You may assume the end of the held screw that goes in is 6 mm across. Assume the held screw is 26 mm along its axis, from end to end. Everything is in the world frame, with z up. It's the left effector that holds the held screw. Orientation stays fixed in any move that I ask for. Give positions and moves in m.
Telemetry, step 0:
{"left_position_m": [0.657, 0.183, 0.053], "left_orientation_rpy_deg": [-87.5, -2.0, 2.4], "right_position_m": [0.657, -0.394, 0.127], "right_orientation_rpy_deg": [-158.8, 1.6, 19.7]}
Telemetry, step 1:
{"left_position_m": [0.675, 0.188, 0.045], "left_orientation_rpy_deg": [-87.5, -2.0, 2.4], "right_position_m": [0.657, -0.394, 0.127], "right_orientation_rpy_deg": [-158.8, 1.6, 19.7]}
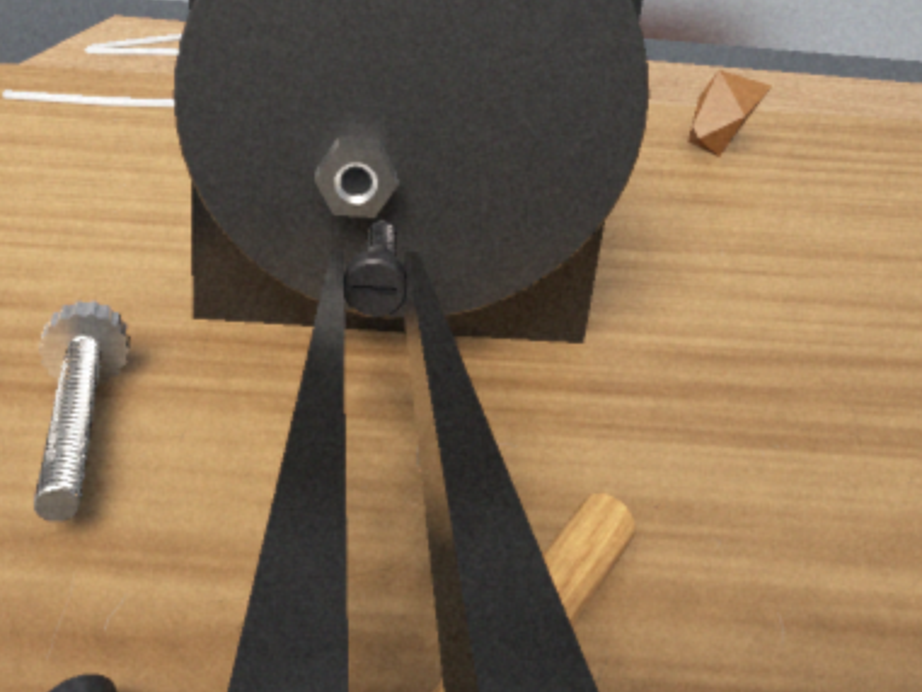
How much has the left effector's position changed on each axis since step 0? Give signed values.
[0.018, 0.005, -0.008]
